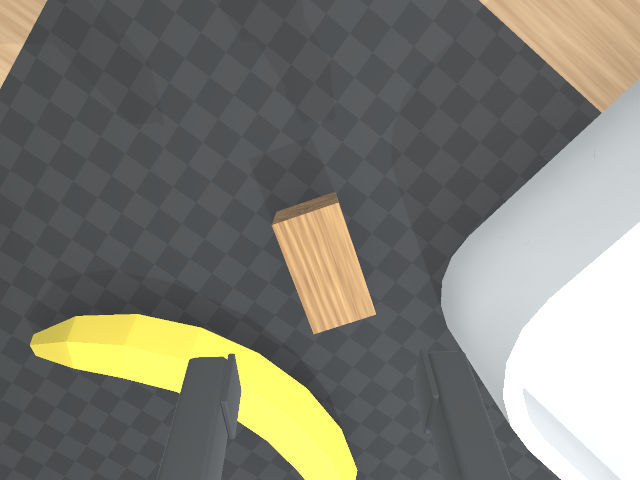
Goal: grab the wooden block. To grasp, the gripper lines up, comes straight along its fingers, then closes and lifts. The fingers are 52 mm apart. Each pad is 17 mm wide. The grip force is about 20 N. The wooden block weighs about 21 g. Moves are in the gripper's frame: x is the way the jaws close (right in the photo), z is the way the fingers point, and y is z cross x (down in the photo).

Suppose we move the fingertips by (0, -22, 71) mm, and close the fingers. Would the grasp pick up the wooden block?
No
